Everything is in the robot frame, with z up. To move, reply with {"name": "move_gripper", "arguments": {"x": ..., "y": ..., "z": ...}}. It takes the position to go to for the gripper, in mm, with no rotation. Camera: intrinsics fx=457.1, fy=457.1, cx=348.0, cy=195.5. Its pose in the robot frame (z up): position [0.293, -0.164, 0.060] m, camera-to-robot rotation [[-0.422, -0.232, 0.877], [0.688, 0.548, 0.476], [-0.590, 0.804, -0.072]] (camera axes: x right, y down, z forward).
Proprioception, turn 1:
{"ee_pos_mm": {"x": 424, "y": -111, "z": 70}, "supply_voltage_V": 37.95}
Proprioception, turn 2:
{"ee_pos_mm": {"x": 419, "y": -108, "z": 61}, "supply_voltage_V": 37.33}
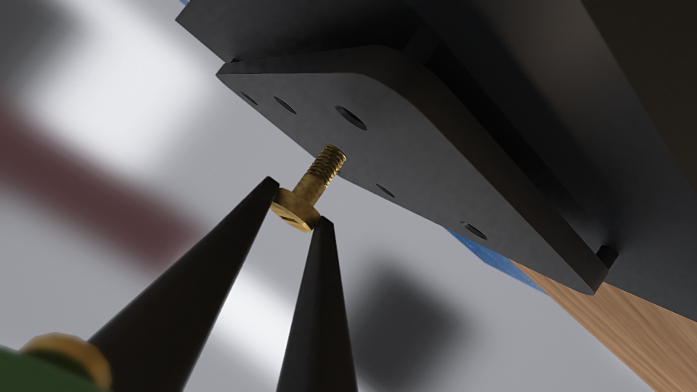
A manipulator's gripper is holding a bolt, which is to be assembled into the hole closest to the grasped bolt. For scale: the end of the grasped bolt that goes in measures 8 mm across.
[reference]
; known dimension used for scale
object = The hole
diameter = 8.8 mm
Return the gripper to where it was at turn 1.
{"name": "move_gripper", "arguments": {"x": 424, "y": -111, "z": 70}}
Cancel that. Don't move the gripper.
{"name": "move_gripper", "arguments": {"x": 419, "y": -108, "z": 61}}
